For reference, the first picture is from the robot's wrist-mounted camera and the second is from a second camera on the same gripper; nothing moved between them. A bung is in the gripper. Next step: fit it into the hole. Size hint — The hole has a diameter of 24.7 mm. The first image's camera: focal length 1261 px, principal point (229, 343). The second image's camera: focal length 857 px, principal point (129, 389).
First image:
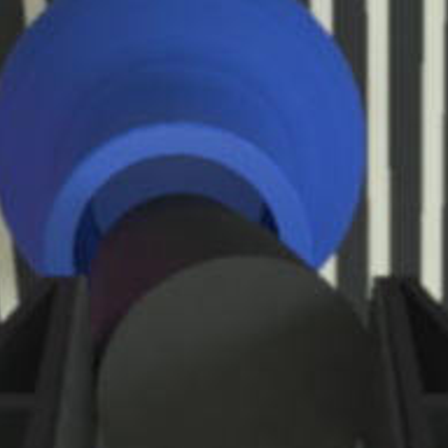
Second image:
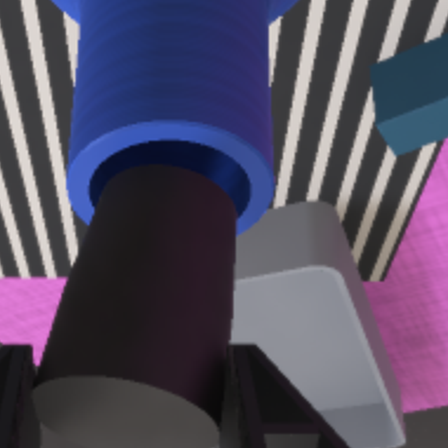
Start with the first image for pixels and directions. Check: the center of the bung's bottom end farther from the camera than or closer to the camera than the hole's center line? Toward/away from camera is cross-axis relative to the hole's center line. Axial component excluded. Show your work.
The first image: leading end at (179, 279), hole at (177, 257)
The second image: leading end at (168, 211), hole at (169, 194)
Let g be the gap along the axis, d the offset away from the first image's camera, and s the offset to the right in the first image
s ≈ 0.2 mm
In the first image it looks 2.5 mm out along the axis: 0.26 g + 0.97 d = 2.5
In the second image it looks 2.5 mm out along the axis: 0.79 g - 0.61 d - 0.02 s = 2.5
Solving: g = 4.3 mm, d = 1.4 mm
So: Farther
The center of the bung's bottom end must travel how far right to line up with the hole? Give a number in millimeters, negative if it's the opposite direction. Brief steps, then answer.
Leading end at (179, 279), hole at (177, 257)
Gap along the axis ≈ 4.2 mm
Pushed straight in, it lands at (179, 270)
Its miss has a component of 1.3 px right
Scale that way ≈ 8.52 px/mm
Offset = 1.3 / 8.52 = 0.2 mm
So: -0.2
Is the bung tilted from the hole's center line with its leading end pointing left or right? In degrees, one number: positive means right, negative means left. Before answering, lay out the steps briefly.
Leading end at (179, 279)
30 mm back along its center line: (228, 373)
If it were straight, that would be at (179, 369)
The difference has a component of 49.6 px right
At about 10.83 px/mm, that's 49.6 / 10.83 = 4.6 mm
Its tail end leans asin(4.6 / 30) = 9° that way, so its leading end points left
So: -9
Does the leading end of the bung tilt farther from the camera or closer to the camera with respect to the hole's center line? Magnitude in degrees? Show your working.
Leading end at (179, 279)
30 mm back along its center line: (228, 373)
If it were straight, that would be at (179, 369)
The difference has a component of 6.0 px farther from the camera
At about 10.18 px/mm, that's 6.0 / 10.18 = 0.6 mm
Its tail end leans asin(0.6 / 30) = 1° that way, so its leading end points closer to the camera
So: Closer, 1°
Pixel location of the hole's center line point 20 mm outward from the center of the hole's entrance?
(177, 308)
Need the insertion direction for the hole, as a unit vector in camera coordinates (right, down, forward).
[-0.04, -0.32, 0.95]
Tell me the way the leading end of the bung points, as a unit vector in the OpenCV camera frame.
[-0.19, -0.34, 0.92]
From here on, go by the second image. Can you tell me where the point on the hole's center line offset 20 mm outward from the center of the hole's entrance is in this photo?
(166, 308)
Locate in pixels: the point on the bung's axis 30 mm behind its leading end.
(130, 389)
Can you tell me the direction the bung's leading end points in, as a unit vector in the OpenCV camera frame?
[0.19, -0.88, 0.43]
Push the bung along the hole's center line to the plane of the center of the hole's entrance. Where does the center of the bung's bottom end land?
(169, 188)
